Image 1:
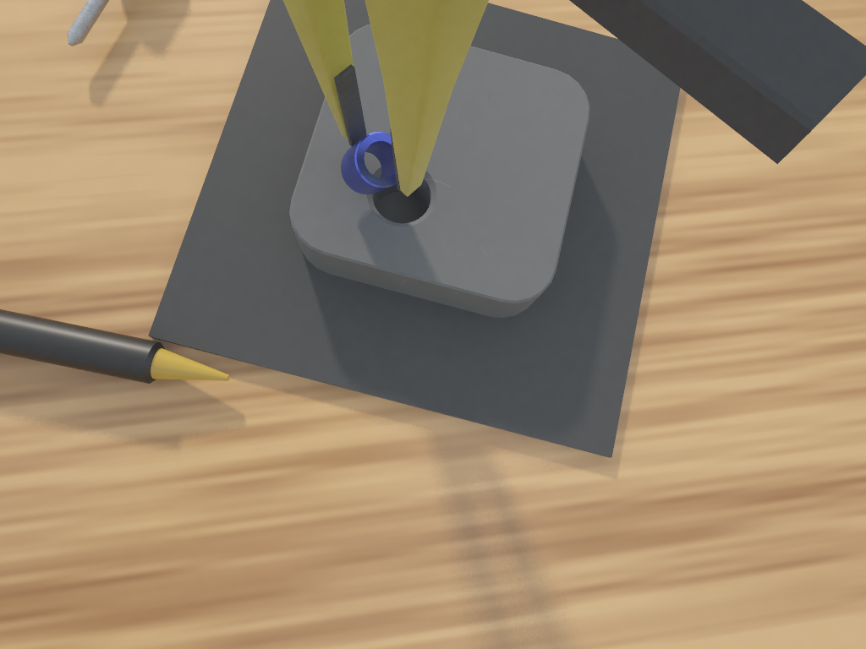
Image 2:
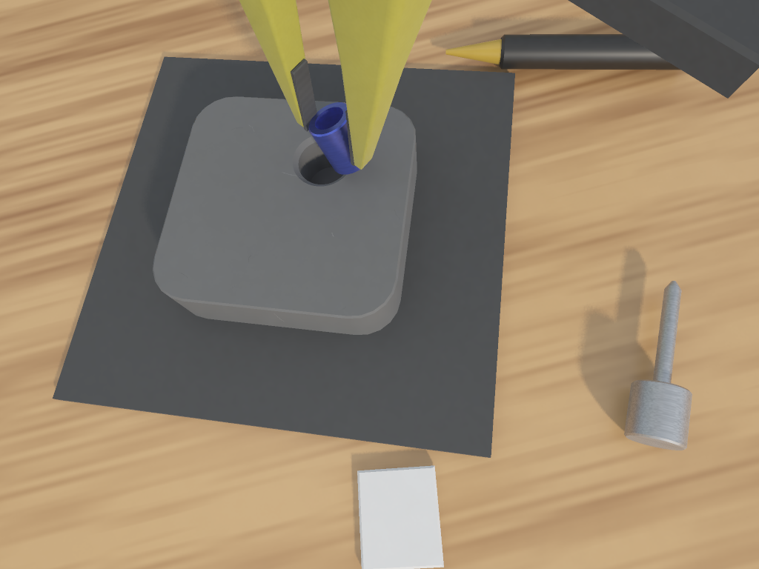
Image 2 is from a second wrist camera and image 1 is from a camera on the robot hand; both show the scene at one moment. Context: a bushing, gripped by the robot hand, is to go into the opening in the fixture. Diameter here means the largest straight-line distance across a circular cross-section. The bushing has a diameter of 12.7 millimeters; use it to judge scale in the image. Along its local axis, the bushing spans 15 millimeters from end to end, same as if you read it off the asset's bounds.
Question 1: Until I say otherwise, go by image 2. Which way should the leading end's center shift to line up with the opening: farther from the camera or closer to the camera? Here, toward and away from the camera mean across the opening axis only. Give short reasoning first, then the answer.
Image 2: leading end at (352, 157), opening at (322, 159)
Image 1: leading end at (365, 169), opening at (402, 193)
Let g be the gap along the axis, d the offset away from image 2's camera, and s the offset to the right in image 2
s ≈ 8.6 mm
In image 2 it looks -2.2 mm out along the axis: 0.57 g + 0.82 d - 0.04 s = -2.2
In image 1 it looks 5.2 mm out along the axis: 0.4 g - 0.9 d - 0.19 s = 5.2
Solving: g = 4.7 mm, d = -5.5 mm
So: farther

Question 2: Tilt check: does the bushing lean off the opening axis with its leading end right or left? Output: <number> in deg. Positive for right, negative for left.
14

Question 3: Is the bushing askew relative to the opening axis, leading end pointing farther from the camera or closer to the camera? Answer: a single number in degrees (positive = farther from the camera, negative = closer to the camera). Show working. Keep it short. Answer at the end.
If it were straight, the bushing would be seen about 34° from end-on
It's seen about 53° from end-on
Its top leans 53 - 34 = 19° farther from the camera, so its leading end points closer to the camera
So: -19
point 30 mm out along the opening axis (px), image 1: (406, 135)
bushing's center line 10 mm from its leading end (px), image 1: (376, 162)
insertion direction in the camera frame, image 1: [-0.08, 0.20, 0.98]
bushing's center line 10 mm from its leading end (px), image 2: (337, 131)
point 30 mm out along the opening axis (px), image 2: (300, 92)
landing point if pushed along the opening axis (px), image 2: (355, 166)
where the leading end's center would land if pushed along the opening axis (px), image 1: (366, 177)

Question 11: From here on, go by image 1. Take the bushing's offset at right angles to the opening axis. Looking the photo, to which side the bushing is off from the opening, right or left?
Left
